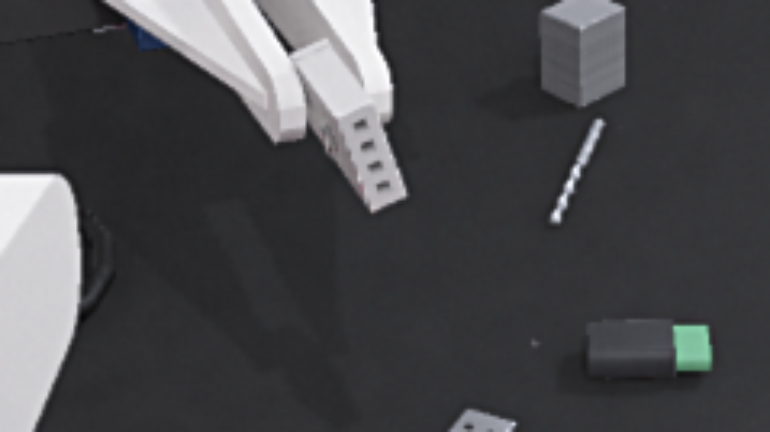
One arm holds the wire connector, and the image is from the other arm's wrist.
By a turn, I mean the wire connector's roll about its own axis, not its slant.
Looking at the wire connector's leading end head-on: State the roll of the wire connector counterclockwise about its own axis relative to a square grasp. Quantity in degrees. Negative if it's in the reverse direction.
+17
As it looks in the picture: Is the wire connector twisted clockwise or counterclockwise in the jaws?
counterclockwise
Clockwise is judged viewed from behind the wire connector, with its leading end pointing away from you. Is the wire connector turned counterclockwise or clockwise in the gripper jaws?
clockwise
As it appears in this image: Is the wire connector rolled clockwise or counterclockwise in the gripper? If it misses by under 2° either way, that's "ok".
counterclockwise
